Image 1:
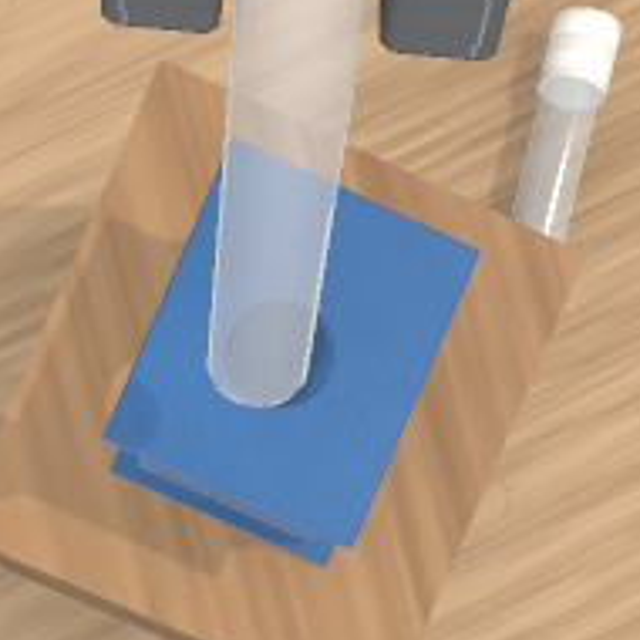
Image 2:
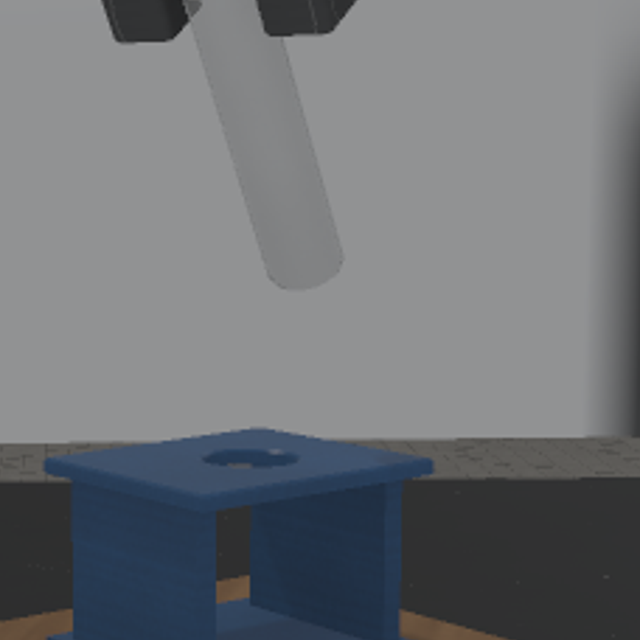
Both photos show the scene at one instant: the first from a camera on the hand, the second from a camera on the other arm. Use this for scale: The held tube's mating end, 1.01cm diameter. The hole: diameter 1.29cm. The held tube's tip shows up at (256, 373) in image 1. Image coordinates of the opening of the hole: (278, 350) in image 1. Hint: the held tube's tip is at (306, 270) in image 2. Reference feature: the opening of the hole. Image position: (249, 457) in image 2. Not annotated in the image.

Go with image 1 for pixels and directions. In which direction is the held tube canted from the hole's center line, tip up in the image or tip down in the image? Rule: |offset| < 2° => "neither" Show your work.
Tip at (256, 373)
30 mm back along its center line: (288, 111)
If it were straight, that would be at (283, 288)
The difference has a component of 197.0 px up in the image
At about 12.42 px/mm, that's 197.0 / 12.42 = 15.9 mm
Its tail end leans asin(15.9 / 30) = 32° that way, so its tip points down in the image
=> Down
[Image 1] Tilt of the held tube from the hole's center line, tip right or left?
Left
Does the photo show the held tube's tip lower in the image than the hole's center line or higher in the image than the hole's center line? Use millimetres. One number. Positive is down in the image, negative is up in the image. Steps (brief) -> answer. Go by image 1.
Tip at (256, 373), hole at (278, 350)
Gap along the axis ≈ 24.7 mm
Pushed straight in, it lands at (242, 420)
Its miss has a component of 69.6 px down in the image
Scale that way ≈ 8.43 px/mm
Offset = 69.6 / 8.43 = 8.3 mm
=> 8.3
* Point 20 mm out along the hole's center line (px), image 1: (294, 304)
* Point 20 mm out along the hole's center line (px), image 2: (250, 310)
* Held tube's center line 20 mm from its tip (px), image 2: (270, 146)
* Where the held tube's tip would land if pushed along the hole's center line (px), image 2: (305, 450)
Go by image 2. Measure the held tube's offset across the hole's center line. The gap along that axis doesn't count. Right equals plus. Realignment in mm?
-7.3 mm
